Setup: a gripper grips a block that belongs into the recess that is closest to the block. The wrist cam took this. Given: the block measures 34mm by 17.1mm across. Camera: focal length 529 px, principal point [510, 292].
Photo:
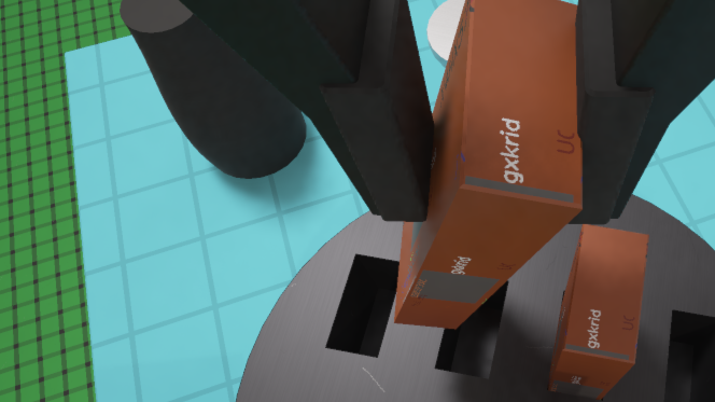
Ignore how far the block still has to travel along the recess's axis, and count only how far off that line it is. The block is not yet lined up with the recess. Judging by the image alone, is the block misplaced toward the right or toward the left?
Toward the left
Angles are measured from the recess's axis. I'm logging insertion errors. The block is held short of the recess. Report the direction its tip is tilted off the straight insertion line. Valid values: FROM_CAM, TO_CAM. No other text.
FROM_CAM
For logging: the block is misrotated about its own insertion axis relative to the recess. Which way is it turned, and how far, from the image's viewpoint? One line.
counterclockwise 10 degrees
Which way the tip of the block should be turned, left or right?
It should be turned to the right.
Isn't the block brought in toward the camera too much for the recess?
No
